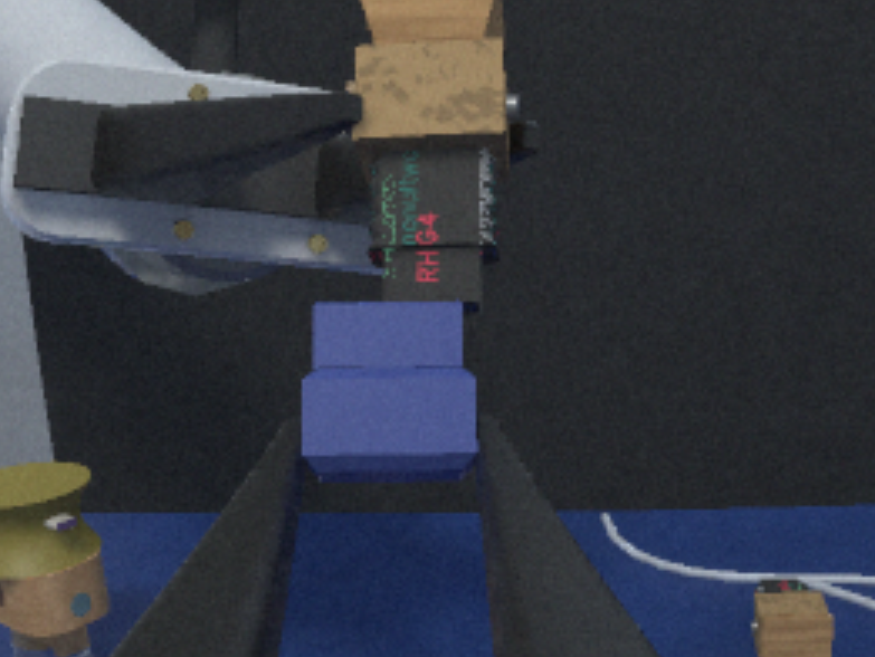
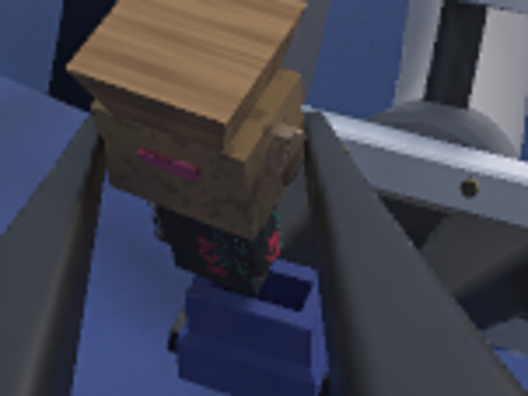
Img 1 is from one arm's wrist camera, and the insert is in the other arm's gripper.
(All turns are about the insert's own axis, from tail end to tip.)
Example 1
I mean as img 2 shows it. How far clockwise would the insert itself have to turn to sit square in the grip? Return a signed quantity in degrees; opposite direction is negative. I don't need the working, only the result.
-29

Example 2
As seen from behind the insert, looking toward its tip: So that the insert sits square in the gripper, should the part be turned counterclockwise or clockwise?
counterclockwise
